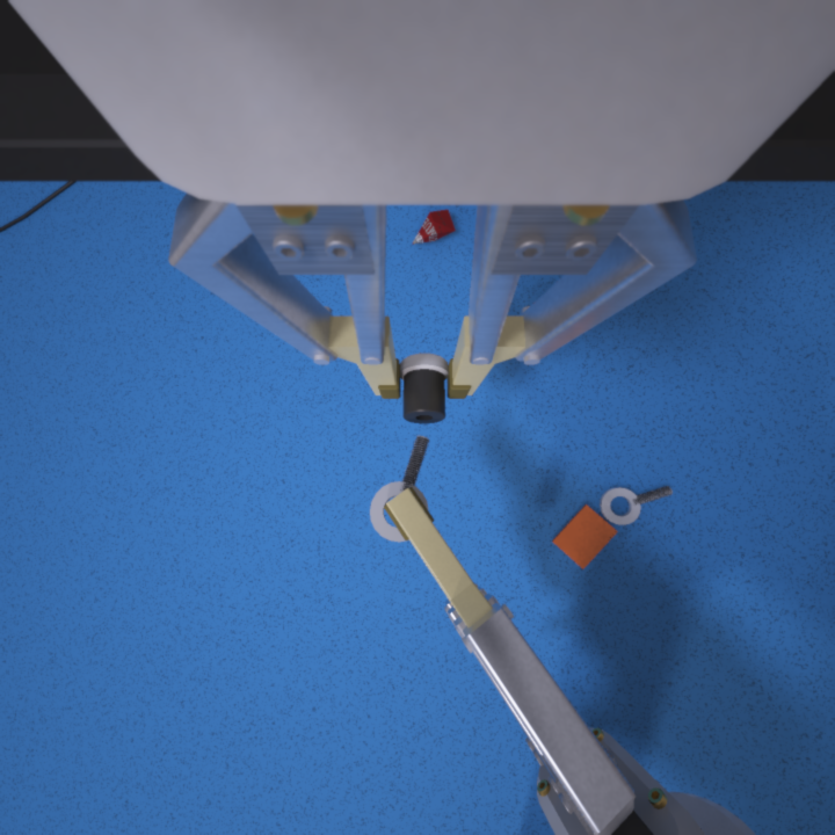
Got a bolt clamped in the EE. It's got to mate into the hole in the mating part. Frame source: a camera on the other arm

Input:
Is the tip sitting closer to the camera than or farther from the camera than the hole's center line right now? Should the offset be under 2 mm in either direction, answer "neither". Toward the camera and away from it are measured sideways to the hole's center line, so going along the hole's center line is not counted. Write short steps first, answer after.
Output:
Tip at (423, 437), hole at (424, 417)
Gap along the axis ≈ 6.3 mm
Pushed straight in, it lands at (423, 423)
Its miss has a component of 5.5 px farther from the camera
Scale that way ≈ 0.74 px/mm
Offset = 5.5 / 0.74 = 7.4 mm
Answer: farther
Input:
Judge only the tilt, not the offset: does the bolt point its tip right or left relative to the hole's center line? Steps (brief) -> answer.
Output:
Tip at (423, 437)
30 mm back along its center line: (400, 509)
If it were straight, that would be at (423, 512)
The difference has a component of 23.6 px left
At about 2.58 px/mm, that's 23.6 / 2.58 = 9.1 mm
Its rear end leans asin(9.1 / 30) = 18° that way, so its tip points right
Answer: right
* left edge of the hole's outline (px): (415, 417)
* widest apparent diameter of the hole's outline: 17 px
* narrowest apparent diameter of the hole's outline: 5 px
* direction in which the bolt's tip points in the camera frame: [0.31, -0.91, 0.29]
